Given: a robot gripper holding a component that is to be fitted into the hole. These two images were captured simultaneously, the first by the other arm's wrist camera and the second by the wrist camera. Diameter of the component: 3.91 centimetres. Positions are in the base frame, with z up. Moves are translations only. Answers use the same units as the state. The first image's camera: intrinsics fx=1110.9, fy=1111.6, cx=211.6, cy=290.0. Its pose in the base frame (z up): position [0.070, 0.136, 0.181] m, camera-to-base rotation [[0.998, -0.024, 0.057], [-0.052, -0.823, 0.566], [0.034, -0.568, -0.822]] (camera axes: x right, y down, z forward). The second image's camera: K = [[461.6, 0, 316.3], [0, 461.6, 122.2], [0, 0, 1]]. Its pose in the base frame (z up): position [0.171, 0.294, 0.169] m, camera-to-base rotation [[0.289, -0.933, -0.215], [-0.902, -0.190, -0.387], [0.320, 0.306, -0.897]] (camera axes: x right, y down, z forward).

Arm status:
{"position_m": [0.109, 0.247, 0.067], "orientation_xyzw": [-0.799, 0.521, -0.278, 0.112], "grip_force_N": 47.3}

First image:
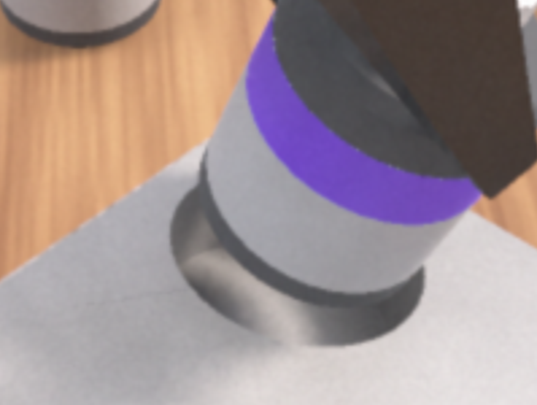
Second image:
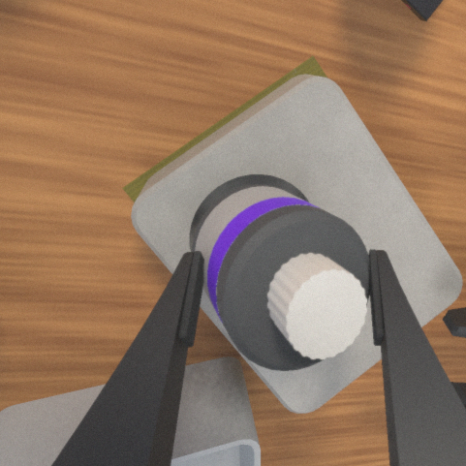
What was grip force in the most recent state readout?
47.3 N

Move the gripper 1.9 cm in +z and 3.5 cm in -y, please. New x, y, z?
[0.109, 0.212, 0.086]

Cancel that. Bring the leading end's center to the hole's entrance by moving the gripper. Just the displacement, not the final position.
[-0.001, -0.003, -0.007]
